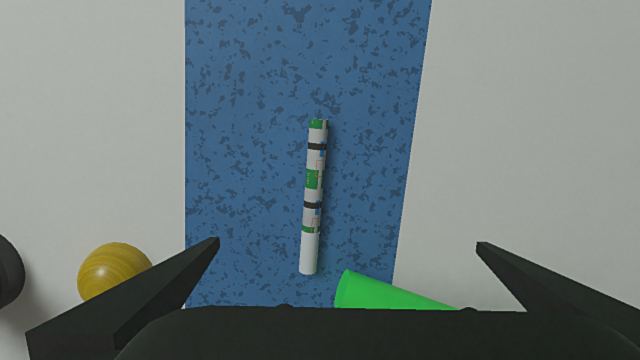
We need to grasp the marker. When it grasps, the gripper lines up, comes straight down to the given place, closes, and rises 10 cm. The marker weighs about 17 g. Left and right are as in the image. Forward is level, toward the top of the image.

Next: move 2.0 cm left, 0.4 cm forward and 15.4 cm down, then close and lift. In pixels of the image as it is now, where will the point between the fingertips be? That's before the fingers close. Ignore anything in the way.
[312, 169]

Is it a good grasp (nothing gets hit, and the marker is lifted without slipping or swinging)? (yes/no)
yes
